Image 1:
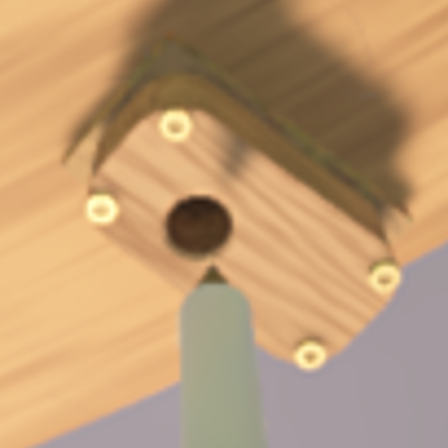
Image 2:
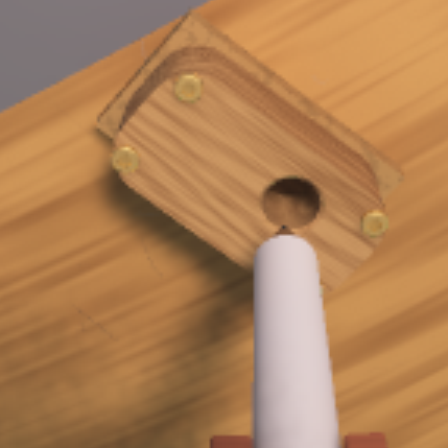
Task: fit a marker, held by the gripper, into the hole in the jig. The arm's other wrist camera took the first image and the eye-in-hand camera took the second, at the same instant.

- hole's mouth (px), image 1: (199, 227)
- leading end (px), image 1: (212, 266)
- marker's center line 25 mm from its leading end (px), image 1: (216, 333)
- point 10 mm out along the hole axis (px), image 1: (199, 247)
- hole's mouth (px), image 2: (291, 205)
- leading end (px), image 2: (283, 228)
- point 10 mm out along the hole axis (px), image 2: (292, 224)
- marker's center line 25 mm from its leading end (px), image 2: (286, 277)
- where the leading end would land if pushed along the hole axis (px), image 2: (281, 199)
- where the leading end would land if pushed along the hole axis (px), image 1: (210, 234)

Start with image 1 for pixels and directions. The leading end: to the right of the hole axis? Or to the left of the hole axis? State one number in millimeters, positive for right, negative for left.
+2.2

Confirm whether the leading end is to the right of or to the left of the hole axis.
right

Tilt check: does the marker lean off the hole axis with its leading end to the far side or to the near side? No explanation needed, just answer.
near side

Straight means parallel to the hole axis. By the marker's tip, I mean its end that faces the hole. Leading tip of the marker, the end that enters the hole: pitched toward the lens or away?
Toward the lens

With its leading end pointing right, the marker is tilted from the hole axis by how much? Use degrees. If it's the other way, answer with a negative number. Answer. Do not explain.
0

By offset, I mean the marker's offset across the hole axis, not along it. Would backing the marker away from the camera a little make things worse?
Yes

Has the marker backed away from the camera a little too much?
Yes
